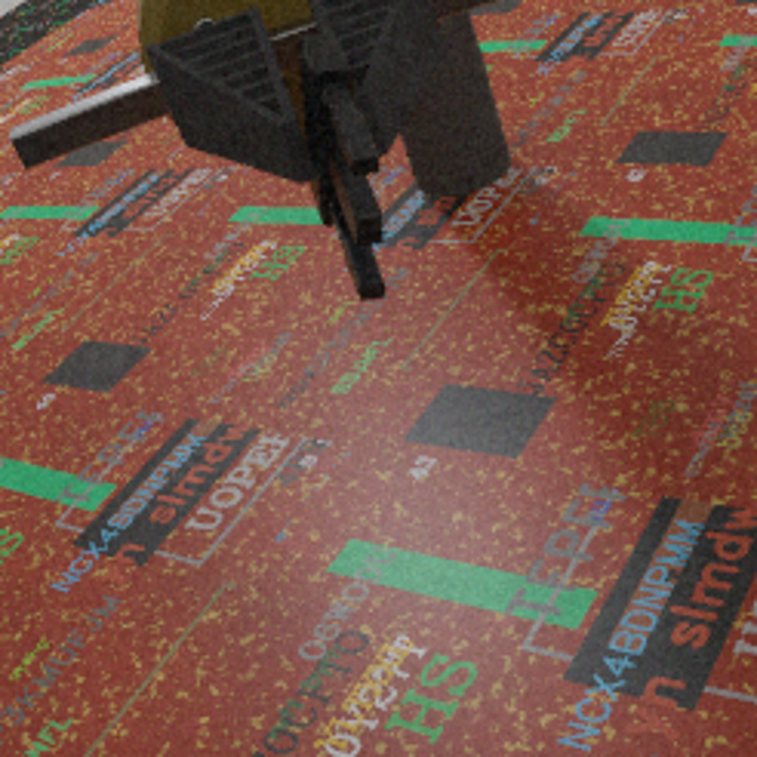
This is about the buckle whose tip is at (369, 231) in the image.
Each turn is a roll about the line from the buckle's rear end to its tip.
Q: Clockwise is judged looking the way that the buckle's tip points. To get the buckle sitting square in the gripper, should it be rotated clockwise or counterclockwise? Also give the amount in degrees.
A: 14° clockwise
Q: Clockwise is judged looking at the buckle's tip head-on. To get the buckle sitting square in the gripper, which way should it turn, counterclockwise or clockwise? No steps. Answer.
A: counterclockwise
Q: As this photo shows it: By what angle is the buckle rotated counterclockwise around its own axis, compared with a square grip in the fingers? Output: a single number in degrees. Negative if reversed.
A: -14
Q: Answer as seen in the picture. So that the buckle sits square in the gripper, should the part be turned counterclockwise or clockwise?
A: counterclockwise
